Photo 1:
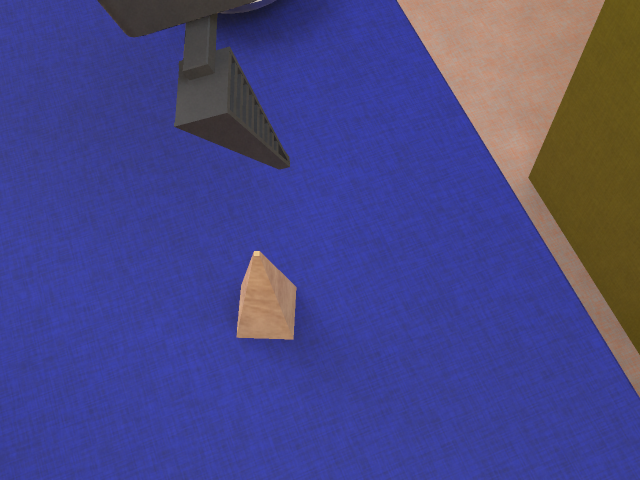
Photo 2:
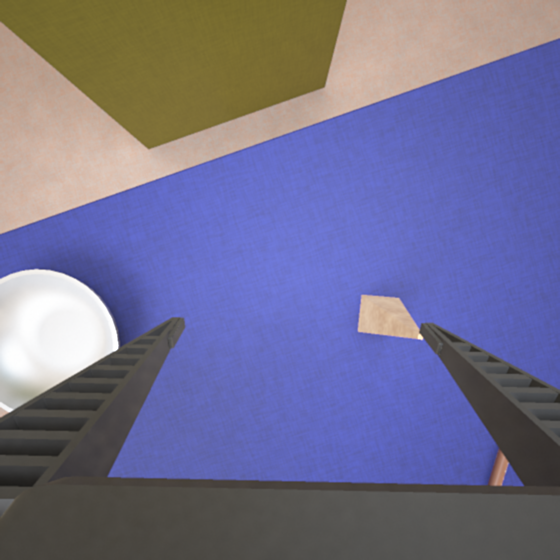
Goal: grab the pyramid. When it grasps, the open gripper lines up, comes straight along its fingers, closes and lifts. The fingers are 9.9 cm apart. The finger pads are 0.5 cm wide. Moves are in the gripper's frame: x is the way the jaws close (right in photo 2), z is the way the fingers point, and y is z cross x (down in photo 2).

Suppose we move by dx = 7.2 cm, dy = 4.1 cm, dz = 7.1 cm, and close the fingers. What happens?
It's held firmly, and lifts cleanly.

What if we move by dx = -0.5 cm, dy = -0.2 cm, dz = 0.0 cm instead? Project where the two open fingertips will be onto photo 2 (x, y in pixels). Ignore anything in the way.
[172, 317] and [408, 322]

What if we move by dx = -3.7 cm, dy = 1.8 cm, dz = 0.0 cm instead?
[107, 355] and [328, 359]

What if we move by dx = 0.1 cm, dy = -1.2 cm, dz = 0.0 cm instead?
[185, 297] and [429, 302]

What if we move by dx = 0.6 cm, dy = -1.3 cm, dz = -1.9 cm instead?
[181, 319] and [471, 325]
